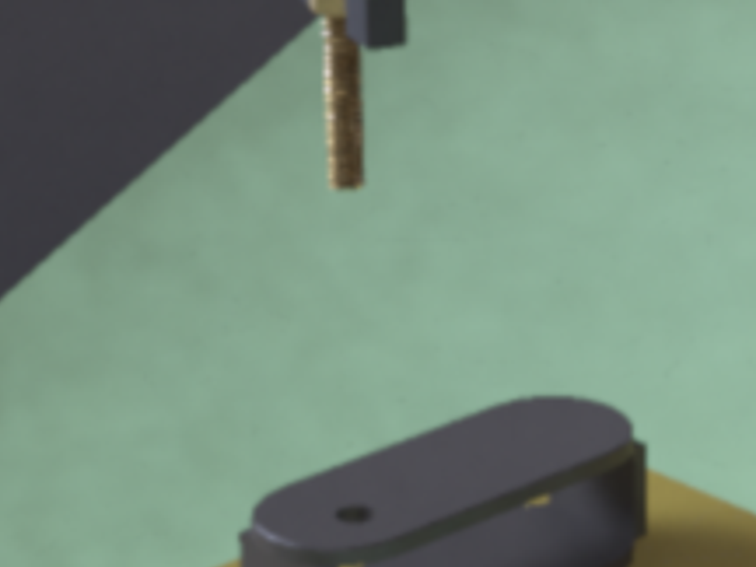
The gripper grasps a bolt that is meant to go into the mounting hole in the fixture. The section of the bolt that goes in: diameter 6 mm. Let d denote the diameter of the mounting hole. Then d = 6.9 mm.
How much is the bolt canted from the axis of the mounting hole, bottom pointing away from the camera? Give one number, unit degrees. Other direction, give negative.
0

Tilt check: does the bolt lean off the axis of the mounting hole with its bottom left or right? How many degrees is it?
0°

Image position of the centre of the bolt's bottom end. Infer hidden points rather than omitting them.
(347, 185)

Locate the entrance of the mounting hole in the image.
(355, 514)

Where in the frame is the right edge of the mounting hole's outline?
(376, 513)

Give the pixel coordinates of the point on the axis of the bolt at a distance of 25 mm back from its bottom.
(343, 37)

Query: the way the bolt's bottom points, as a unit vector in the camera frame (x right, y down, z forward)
[-0.02, 0.94, 0.35]

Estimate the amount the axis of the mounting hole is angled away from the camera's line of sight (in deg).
65°

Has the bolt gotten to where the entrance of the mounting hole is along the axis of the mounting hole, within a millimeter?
no

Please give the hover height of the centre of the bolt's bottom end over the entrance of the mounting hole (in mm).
58.1 mm

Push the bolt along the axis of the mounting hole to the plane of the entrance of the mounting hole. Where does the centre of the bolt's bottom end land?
(356, 514)
